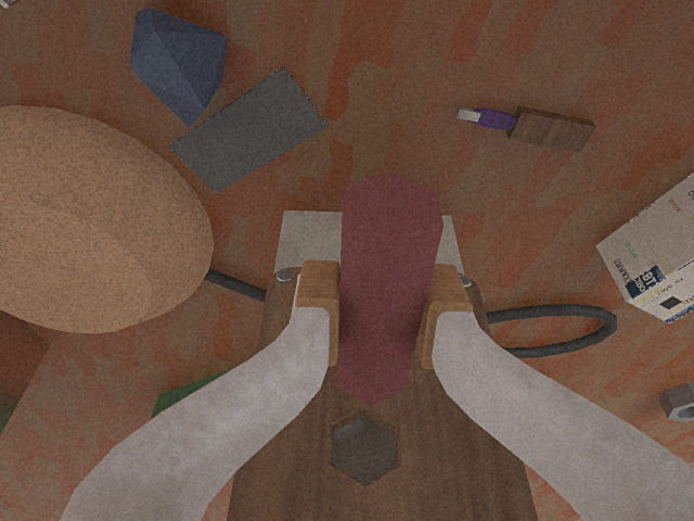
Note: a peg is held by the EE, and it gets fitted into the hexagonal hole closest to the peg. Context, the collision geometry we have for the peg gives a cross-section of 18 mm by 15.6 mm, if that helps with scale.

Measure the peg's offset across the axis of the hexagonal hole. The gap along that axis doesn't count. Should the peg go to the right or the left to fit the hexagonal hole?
It should go to the right.
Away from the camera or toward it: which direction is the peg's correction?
Toward the camera.
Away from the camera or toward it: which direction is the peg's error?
Away from the camera.
